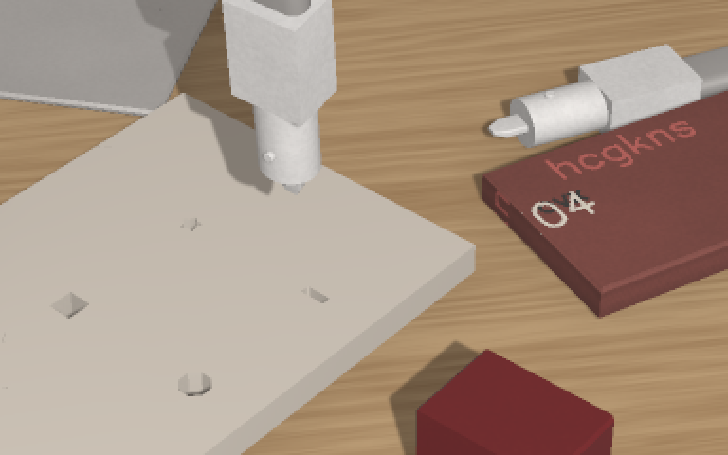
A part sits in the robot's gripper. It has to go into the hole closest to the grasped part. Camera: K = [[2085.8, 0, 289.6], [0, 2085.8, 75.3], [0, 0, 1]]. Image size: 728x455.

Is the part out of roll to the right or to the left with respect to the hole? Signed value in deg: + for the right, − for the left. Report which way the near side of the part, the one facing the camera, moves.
7
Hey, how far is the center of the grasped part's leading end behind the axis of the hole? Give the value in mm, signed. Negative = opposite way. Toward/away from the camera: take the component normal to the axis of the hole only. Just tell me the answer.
-3.3
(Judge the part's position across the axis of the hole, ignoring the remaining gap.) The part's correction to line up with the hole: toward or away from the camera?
Away
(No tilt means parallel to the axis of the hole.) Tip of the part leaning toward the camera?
No
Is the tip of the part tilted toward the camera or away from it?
away
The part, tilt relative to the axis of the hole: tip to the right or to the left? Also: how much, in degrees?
2° right
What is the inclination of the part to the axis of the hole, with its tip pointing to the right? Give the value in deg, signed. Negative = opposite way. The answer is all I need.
2
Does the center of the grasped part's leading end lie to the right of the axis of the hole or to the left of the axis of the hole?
Left
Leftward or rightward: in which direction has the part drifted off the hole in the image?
Leftward
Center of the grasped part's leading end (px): (292, 191)
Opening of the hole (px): (315, 295)
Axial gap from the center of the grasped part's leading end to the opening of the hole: 22.1 mm
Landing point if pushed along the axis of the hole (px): (295, 309)
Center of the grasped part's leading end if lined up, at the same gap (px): (313, 176)
